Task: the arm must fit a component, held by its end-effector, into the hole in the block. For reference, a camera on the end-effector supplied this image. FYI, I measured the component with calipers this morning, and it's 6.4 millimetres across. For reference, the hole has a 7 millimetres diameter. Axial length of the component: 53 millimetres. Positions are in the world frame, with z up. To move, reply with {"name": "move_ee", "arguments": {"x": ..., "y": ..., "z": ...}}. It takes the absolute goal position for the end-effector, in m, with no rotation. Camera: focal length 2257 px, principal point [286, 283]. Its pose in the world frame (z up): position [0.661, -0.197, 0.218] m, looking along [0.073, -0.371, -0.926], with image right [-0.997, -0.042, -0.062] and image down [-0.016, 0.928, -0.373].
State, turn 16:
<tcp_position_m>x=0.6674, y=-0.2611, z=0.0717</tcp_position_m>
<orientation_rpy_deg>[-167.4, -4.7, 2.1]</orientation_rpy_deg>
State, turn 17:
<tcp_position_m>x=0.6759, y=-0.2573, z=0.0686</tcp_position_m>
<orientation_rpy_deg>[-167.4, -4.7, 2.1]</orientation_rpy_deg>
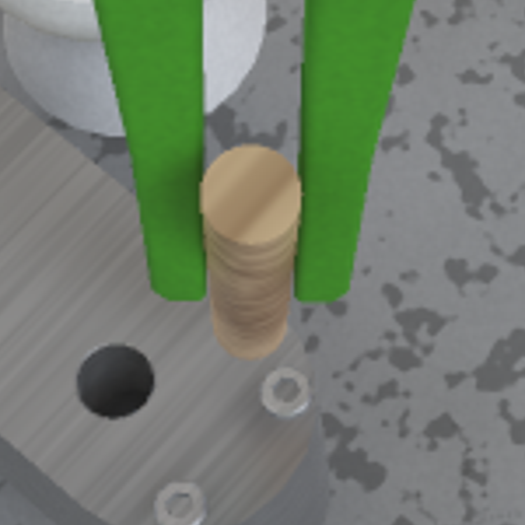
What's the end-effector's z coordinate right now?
0.0686 m
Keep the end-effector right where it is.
{"name": "move_ee", "arguments": {"x": 0.6759, "y": -0.2573, "z": 0.0686}}
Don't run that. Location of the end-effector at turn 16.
x=0.6674, y=-0.2611, z=0.0717
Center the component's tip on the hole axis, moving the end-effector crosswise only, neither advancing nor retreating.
{"name": "move_ee", "arguments": {"x": 0.6889, "y": -0.2559, "z": 0.0686}}
